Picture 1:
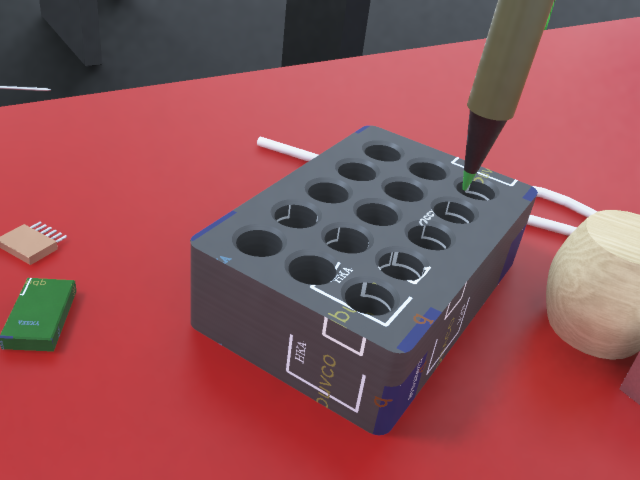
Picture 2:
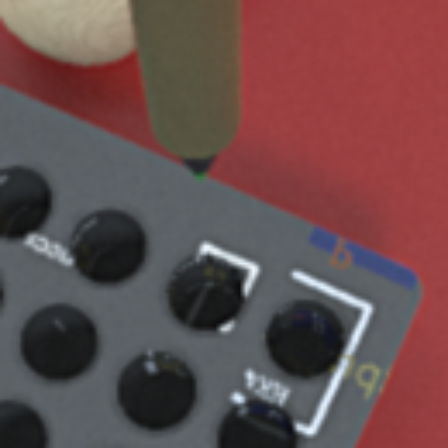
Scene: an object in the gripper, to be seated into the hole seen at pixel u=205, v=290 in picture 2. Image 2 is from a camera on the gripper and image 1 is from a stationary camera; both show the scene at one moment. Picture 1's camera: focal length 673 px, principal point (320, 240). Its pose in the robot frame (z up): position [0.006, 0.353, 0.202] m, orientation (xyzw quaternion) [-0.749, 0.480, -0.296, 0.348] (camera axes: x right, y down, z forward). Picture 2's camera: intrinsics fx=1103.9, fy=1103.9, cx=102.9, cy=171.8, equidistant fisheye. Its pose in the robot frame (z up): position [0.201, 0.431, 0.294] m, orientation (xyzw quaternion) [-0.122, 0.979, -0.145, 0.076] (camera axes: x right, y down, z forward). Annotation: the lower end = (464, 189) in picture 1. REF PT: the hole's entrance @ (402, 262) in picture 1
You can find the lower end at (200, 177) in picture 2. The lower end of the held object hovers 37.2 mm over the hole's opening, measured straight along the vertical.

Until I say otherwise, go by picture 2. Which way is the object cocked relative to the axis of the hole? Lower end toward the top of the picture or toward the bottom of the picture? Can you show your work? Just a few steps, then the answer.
Lower end at (200, 177)
50 mm back along its center line: (191, 73)
If it were straight, that would be at (191, 84)
The difference has a component of 11.1 px toward the top of the picture
At about 5.76 px/mm, that's 11.1 / 5.76 = 1.9 mm
Its back end leans asin(1.9 / 50) = 2° that way, so its lower end points toward the bottom of the picture
Answer: Down
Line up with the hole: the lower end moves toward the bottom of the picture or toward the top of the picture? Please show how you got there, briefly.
Lower end at (200, 177), hole at (205, 290)
Gap along the axis ≈ 37.2 mm
Pushed straight in, it lands at (205, 224)
Its miss has a component of 66.3 px toward the top of the picture
Scale that way ≈ 4.18 px/mm
Offset = 66.3 / 4.18 = 15.9 mm
Answer: Down
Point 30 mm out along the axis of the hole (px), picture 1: (417, 198)
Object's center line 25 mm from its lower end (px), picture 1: (484, 127)
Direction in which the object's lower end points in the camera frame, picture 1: [-0.15, 0.80, 0.59]
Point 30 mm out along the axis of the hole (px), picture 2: (202, 261)
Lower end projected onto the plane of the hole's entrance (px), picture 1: (442, 269)
